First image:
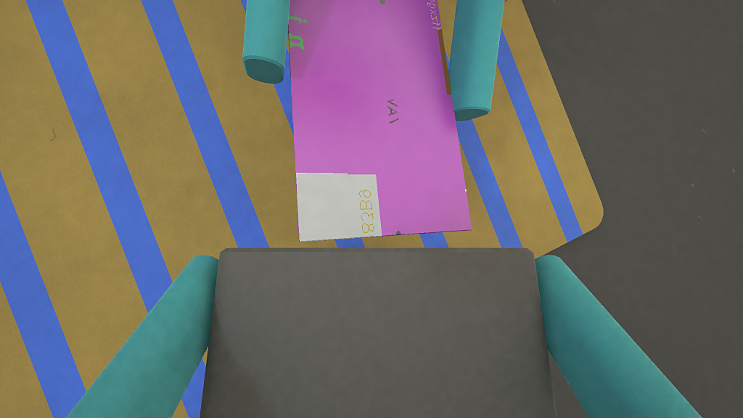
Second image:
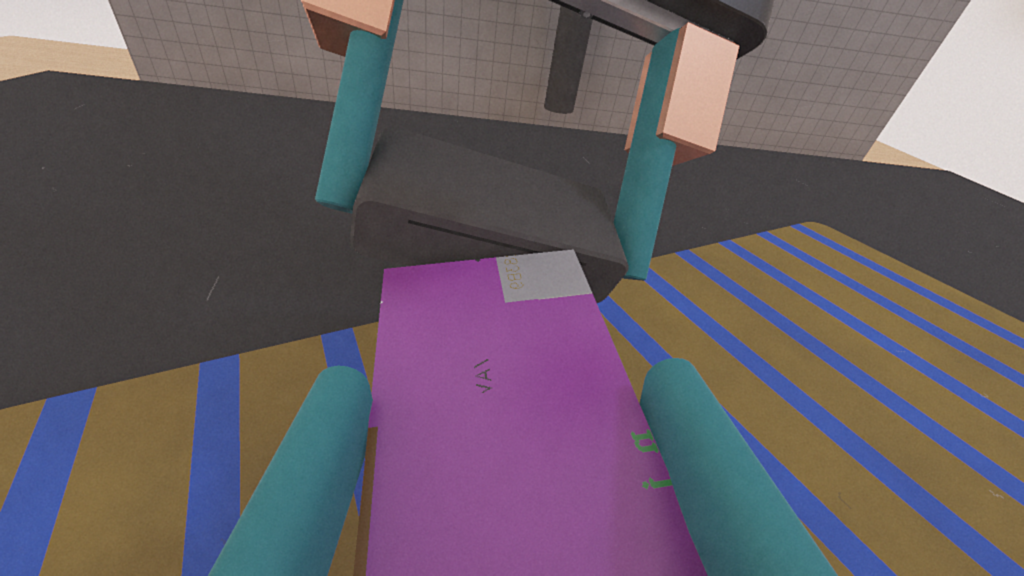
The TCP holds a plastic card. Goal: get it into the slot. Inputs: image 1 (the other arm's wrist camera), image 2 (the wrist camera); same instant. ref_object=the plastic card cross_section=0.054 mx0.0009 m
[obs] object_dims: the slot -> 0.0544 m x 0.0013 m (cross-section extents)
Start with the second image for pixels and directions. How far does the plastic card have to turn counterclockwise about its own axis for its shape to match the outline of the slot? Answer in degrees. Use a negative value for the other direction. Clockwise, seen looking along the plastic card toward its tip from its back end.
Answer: -20
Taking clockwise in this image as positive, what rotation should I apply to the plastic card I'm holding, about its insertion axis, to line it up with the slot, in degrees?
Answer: +20°
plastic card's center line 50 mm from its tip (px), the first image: [378, 76]
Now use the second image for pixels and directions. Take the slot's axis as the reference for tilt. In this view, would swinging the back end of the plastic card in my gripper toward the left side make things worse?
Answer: No
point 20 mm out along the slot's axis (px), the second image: [505, 296]
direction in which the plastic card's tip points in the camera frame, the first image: [0.09, 0.98, -0.16]
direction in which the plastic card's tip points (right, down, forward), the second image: [-0.14, -0.69, 0.71]
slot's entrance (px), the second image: [502, 244]
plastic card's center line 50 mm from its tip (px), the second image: [507, 424]
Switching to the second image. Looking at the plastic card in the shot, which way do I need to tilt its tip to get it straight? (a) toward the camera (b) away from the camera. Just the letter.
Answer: a
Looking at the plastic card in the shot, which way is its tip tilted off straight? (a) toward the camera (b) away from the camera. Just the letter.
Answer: b
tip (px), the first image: [395, 235]
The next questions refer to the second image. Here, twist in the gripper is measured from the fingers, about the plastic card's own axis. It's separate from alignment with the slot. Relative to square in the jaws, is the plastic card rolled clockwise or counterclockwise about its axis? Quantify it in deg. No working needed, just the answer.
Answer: counterclockwise, 1 degree
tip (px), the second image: [481, 259]
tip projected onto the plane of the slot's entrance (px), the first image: [395, 250]
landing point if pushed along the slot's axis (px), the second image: [481, 249]
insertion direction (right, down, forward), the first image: [0.00, 0.97, -0.25]
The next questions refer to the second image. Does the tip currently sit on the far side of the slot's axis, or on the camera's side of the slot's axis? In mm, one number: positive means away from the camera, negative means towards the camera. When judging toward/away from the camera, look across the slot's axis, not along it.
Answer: 1.8
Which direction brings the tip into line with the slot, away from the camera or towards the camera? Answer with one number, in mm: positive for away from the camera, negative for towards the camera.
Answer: -1.8
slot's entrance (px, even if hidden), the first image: [377, 249]
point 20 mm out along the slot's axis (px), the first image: [376, 179]
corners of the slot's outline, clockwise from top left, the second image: [412, 220], [584, 262], [582, 265], [411, 224]
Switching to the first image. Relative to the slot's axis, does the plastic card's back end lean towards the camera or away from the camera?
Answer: towards
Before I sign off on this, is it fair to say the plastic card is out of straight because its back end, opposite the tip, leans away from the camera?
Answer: No
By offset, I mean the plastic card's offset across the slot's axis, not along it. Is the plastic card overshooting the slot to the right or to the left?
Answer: right
